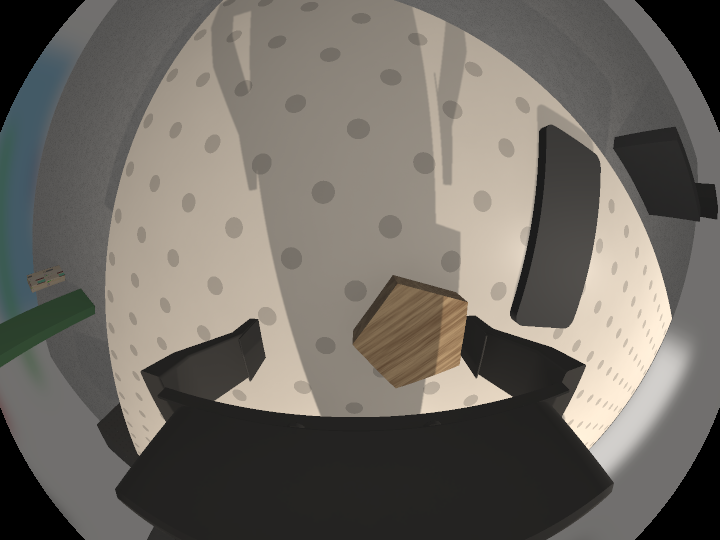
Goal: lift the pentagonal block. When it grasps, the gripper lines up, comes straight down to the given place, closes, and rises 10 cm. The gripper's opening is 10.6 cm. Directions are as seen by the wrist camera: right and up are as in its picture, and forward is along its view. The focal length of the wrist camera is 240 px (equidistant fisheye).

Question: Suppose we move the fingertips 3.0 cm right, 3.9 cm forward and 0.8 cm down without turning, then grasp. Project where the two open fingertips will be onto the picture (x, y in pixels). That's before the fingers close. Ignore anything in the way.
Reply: [327, 336] and [477, 329]

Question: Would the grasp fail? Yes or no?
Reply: No
